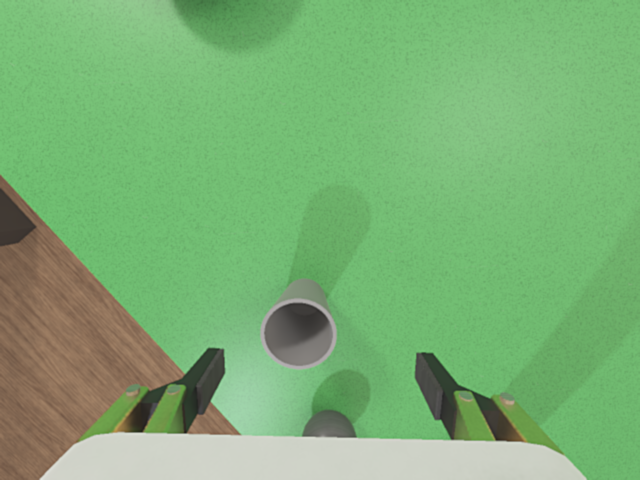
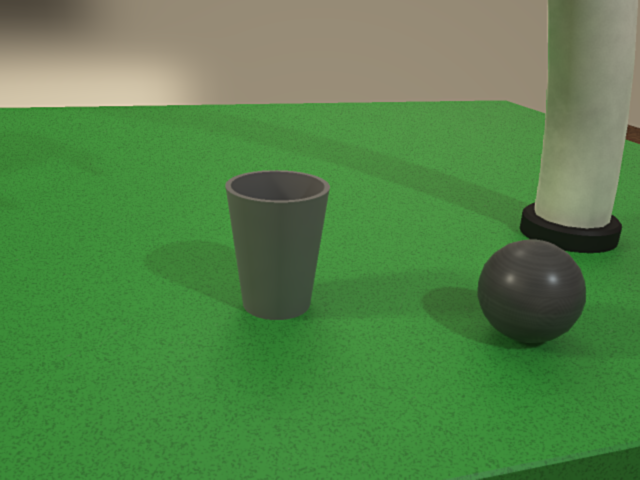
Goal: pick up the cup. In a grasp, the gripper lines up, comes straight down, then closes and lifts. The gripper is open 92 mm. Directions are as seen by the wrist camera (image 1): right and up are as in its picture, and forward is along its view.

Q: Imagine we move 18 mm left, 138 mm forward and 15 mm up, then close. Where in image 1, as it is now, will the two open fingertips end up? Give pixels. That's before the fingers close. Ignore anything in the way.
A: [252, 285] and [349, 287]

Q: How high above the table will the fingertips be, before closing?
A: 69 mm

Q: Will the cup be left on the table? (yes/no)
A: yes

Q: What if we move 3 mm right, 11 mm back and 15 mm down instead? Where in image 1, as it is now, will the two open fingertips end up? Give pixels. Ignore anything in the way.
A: [224, 403] and [429, 407]

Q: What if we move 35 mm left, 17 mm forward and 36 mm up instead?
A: [170, 281] and [339, 285]

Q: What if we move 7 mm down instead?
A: [225, 373] and [414, 378]

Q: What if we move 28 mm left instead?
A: [168, 360] and [357, 364]

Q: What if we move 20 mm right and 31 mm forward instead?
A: [276, 338] and [432, 342]

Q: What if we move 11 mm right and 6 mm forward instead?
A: [250, 355] and [431, 359]

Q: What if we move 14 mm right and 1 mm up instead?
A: [253, 359] and [443, 363]

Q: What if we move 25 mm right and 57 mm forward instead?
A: [289, 326] and [425, 329]
